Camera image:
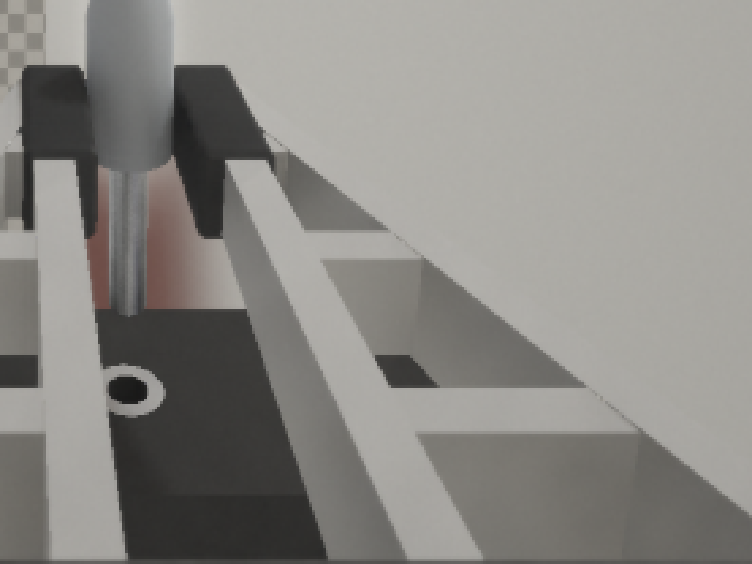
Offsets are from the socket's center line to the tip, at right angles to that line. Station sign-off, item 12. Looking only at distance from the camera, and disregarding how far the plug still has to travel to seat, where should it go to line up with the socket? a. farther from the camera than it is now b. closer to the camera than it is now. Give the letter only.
b
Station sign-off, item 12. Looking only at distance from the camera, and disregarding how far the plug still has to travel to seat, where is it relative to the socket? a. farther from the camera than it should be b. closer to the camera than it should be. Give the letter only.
a
